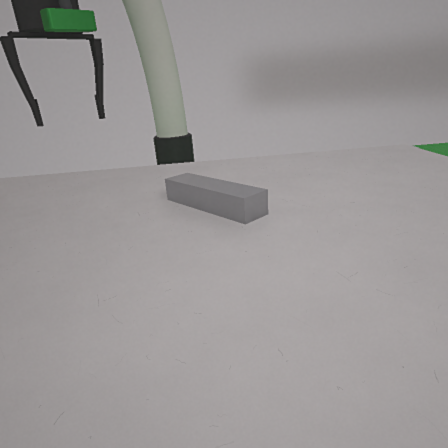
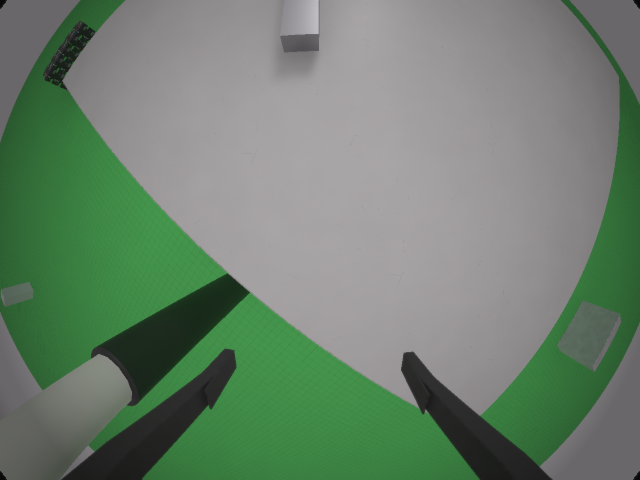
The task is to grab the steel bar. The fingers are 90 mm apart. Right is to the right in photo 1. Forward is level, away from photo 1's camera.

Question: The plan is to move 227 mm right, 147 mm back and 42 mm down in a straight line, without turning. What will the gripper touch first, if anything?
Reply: Nothing
